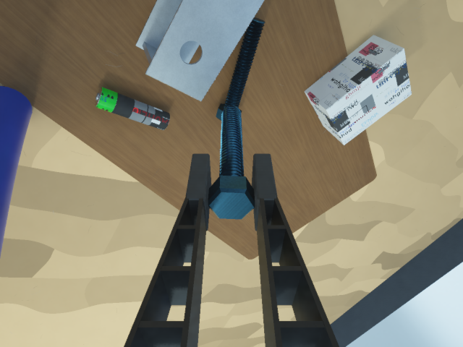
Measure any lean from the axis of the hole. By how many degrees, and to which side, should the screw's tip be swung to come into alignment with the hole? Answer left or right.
20 degrees, left
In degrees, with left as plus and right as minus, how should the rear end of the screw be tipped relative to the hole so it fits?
-20°
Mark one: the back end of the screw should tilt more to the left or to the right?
right
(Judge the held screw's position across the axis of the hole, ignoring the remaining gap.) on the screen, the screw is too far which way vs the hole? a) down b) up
a
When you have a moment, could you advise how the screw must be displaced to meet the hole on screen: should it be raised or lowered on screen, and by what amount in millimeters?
Raised, 35.9 mm
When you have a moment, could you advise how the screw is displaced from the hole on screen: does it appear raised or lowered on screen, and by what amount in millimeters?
Lowered, 35.9 mm
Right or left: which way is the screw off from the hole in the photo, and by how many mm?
Right, 19.7 mm
